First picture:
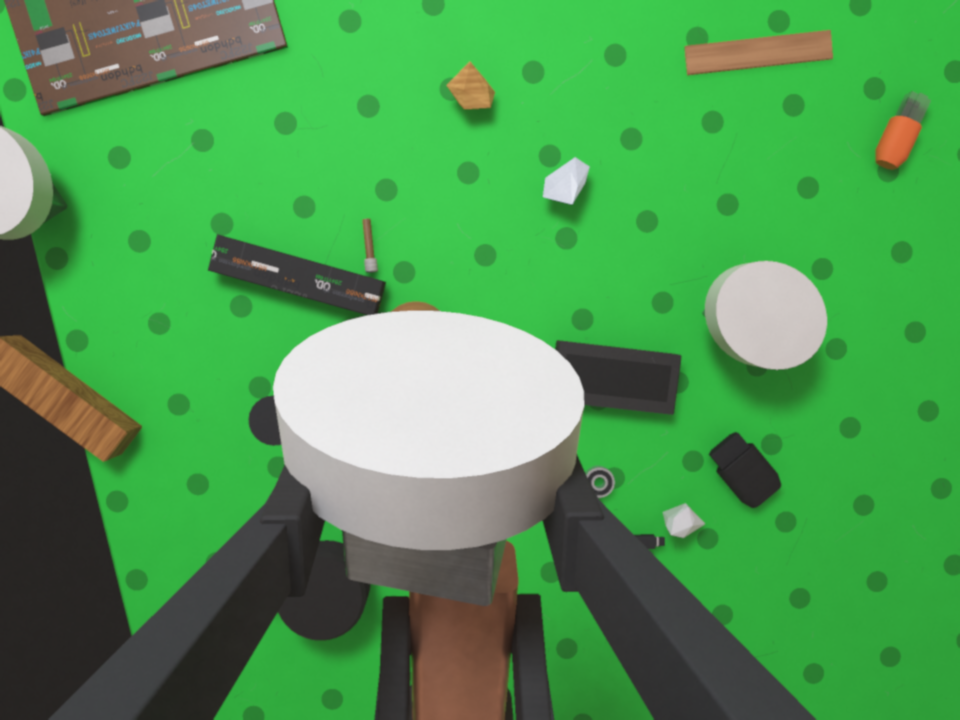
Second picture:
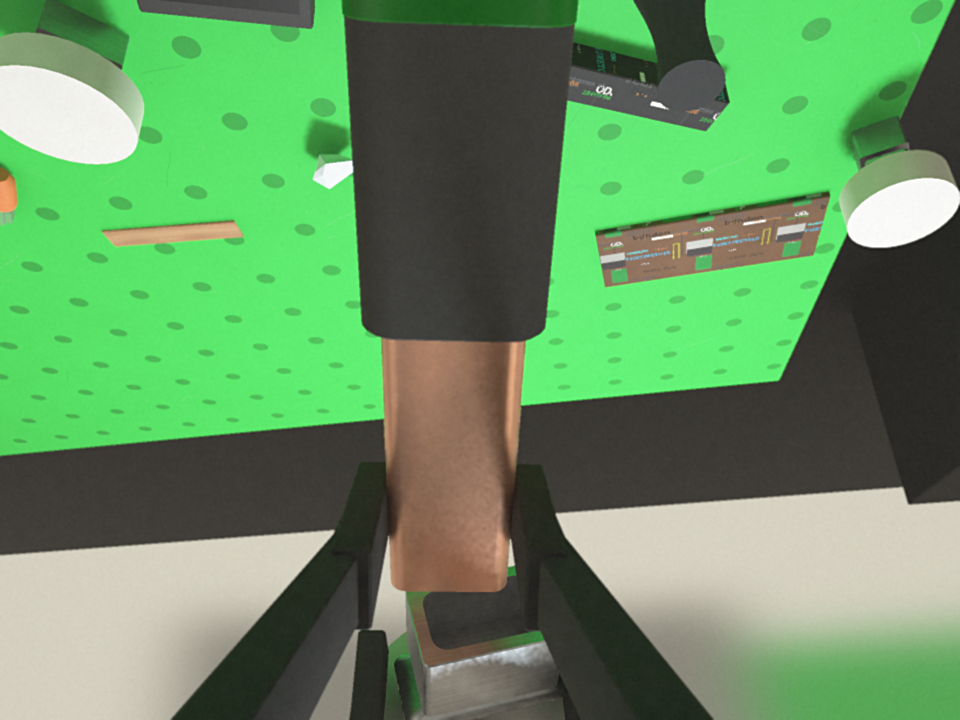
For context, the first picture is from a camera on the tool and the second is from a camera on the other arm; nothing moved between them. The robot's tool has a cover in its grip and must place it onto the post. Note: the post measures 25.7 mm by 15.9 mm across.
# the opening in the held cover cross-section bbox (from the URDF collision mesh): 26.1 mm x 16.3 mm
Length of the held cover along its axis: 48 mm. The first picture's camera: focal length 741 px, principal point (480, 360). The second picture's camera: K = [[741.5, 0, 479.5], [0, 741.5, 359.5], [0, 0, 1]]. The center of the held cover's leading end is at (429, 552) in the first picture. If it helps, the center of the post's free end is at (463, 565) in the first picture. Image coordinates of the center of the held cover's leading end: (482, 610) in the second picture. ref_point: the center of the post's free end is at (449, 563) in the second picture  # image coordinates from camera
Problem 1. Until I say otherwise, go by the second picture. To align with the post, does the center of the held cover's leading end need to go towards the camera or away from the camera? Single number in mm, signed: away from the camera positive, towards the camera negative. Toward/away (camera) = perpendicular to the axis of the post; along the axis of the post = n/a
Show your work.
The second picture: leading end at (482, 610), post at (449, 563)
The first picture: leading end at (429, 552), post at (463, 565)
Let g be the gap along the axis, d the offset away from the second picture's camera, and s the offset to the right in the second picture
s ≈ 8.1 mm
In the second picture it looks 10.3 mm out along the axis: 0.67 g - 0.74 d + 0.03 s = 10.3
In the first picture it looks 2.5 mm out along the axis: 0.63 g + 0.77 d - 0.07 s = 2.5
Solving: g = 10.2 mm, d = -4.4 mm
Answer: 4.4
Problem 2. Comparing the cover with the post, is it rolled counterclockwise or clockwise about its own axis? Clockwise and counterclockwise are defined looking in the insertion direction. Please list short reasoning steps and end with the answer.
Across its leading end, its midline runs from (413, 624) to (549, 596)
Matched to the post, that would run from (412, 610) to (553, 611)
So it's rolled about 14° clockwise
Answer: Clockwise
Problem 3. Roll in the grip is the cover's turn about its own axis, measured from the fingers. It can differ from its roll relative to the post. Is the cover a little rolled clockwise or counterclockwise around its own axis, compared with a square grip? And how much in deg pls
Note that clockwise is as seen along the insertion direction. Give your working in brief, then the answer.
Across its leading end, its midline runs from (413, 624) to (549, 596)
Square in the fingers, that would run from (412, 610) to (553, 611)
So it's rolled about 14° clockwise
Answer: 14° clockwise
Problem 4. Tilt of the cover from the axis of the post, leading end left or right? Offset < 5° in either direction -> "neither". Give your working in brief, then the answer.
Leading end at (482, 610)
30 mm back along its center line: (478, 690)
If it were straight, that would be at (478, 690)
The difference has a component of 0.0 px right
At about 4.0 px/mm, that's 0.0 / 4.0 = 0.0 mm
Its tail end leans asin(0.0 / 30) = 0° that way
Answer: neither
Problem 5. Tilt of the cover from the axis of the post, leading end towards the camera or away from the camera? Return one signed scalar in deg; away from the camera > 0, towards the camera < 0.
0
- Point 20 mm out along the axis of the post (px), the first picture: (465, 506)
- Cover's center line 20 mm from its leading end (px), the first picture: (429, 489)
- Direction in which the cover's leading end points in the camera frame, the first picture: [-0.04, 0.82, 0.58]
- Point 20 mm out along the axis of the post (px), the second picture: (448, 621)
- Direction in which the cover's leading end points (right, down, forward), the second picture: [0.04, -0.84, -0.54]
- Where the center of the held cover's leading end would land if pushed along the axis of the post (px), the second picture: (484, 579)
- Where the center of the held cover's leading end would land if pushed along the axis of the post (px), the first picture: (430, 582)
